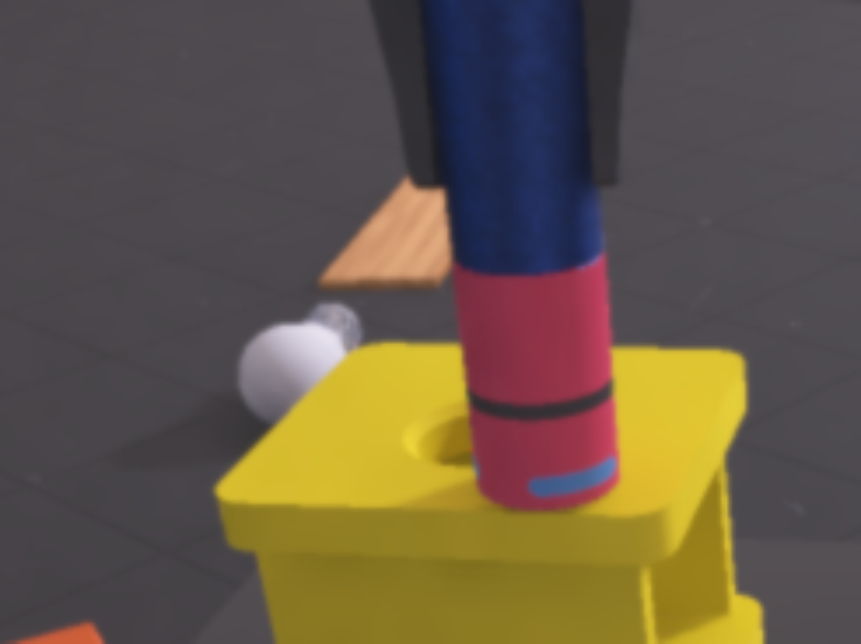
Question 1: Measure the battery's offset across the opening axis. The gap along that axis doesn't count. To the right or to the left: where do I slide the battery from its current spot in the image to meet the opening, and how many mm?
To the left, 5.0 mm

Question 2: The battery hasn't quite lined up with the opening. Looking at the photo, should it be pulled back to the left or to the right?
It should be pulled back to the left.

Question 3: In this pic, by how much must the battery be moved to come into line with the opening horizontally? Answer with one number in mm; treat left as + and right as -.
+5.0 mm

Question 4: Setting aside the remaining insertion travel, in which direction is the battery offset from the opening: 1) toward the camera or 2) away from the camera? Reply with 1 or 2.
1

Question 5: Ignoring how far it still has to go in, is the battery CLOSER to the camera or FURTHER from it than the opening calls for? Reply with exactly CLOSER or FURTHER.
CLOSER

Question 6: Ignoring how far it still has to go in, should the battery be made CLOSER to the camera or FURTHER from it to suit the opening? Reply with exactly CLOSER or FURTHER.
FURTHER

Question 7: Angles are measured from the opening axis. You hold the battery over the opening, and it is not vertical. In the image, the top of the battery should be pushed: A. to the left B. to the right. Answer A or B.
A
